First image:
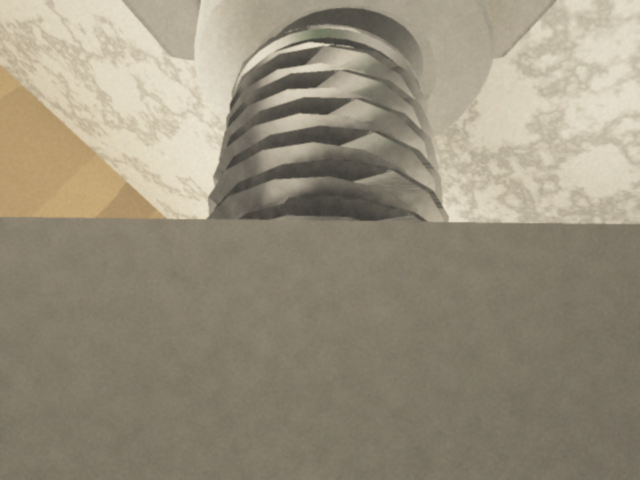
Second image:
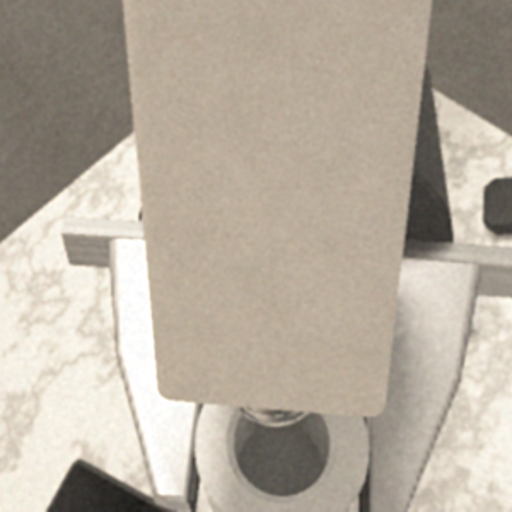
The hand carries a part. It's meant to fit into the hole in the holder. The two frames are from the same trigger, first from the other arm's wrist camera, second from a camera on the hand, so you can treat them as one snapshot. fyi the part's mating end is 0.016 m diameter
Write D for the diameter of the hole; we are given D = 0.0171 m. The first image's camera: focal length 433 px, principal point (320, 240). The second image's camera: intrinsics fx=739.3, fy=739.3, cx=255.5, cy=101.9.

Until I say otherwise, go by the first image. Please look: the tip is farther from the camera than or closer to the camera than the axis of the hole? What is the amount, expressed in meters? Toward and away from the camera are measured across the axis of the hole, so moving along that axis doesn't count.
0.007 m closer
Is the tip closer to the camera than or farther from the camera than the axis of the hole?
Closer
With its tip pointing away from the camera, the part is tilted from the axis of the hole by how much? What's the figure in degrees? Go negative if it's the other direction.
+11
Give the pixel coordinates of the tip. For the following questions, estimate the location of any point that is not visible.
(326, 111)
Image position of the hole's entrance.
(342, 87)
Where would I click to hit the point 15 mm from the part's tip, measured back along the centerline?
(325, 267)
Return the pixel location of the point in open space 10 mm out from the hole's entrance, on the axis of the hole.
(344, 167)
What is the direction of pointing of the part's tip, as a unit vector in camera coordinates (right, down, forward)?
[0.01, -0.83, 0.56]
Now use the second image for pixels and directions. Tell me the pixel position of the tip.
(274, 383)
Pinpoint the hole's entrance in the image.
(281, 440)
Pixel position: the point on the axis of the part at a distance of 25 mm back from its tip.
(276, 300)
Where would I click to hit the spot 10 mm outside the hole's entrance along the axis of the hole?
(282, 426)
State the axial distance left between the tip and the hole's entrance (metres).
0.009
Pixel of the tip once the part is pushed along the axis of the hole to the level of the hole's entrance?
(274, 398)
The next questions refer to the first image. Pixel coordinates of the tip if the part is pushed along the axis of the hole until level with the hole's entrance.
(326, 31)
